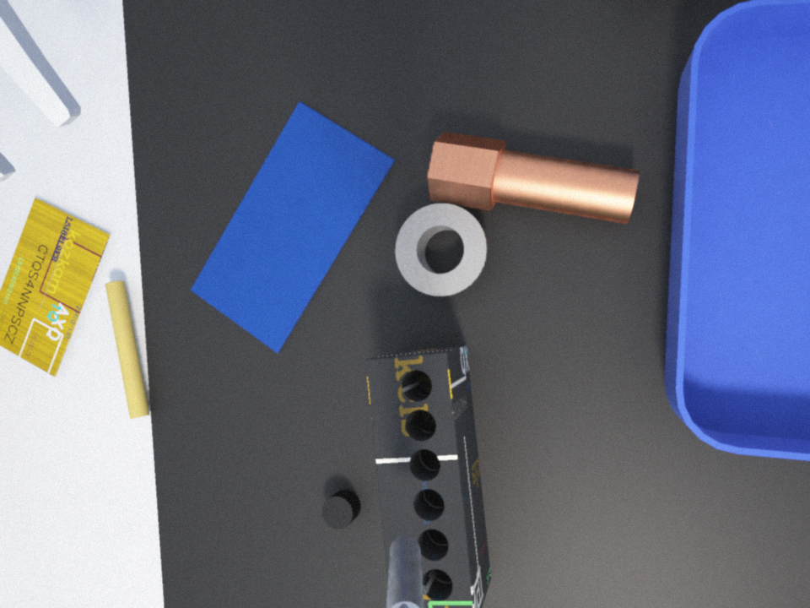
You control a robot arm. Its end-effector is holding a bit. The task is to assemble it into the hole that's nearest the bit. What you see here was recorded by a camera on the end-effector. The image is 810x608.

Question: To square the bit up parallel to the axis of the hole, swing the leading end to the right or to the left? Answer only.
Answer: right
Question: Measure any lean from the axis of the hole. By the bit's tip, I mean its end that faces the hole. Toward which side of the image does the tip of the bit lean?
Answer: Left
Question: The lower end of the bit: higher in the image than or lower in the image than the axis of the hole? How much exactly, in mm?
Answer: 5 mm lower
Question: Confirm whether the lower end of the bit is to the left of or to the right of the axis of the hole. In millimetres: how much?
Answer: 1 mm left
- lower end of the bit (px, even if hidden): (405, 549)
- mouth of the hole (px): (428, 504)
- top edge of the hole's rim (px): (428, 489)
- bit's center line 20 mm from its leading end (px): (405, 573)
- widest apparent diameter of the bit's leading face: 24 px
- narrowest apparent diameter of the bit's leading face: 24 px
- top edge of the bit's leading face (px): (405, 537)
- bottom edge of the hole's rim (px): (428, 520)
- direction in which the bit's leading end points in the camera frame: [0.00, 0.00, 1.00]
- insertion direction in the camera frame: [0.25, 0.01, 0.97]
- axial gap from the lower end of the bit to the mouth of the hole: 36 mm
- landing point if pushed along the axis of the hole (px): (427, 517)
